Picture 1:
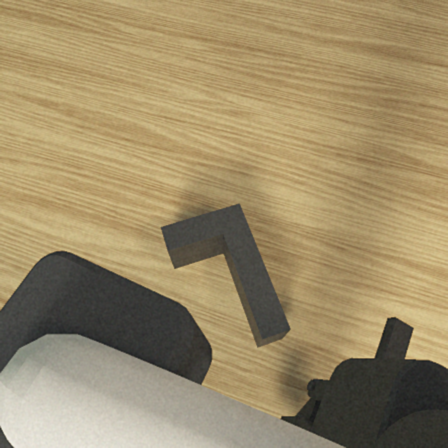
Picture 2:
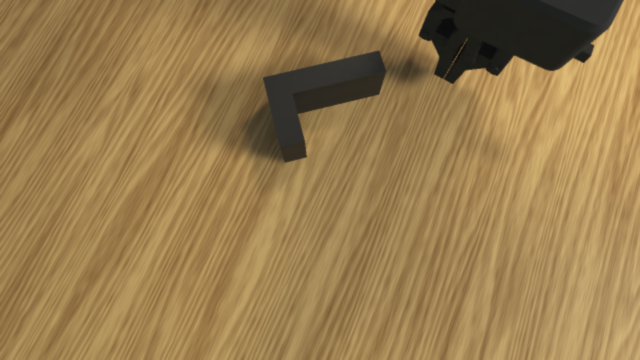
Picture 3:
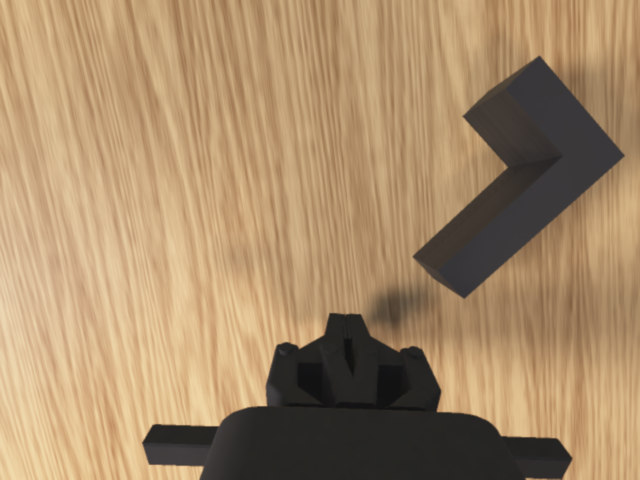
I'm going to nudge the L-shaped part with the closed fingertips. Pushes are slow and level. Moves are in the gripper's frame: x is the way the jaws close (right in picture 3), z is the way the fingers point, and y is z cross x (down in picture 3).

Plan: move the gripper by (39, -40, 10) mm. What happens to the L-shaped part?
It slides along with almost no turn.
